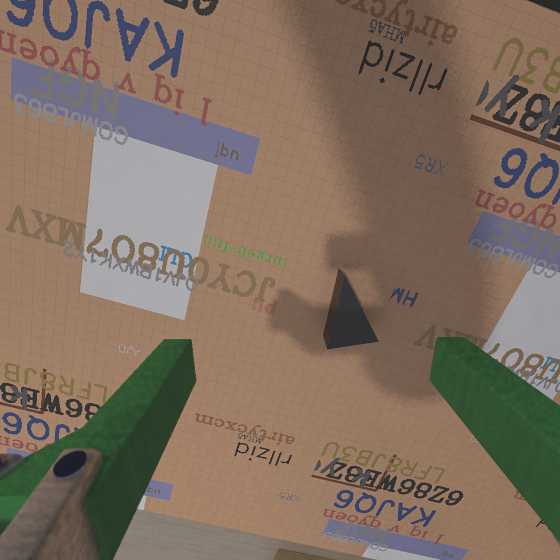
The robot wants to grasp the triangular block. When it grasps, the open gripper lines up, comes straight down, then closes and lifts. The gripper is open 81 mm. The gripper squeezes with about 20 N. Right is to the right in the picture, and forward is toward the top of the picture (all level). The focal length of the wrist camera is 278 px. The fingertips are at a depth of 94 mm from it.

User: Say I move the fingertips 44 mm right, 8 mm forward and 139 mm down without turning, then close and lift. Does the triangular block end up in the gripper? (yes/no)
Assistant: no

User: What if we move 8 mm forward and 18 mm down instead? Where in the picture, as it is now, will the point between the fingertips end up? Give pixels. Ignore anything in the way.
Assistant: (308, 316)

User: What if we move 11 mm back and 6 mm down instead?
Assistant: (309, 377)

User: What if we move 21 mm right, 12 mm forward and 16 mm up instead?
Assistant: (398, 355)

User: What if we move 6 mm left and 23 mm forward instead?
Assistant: (296, 295)
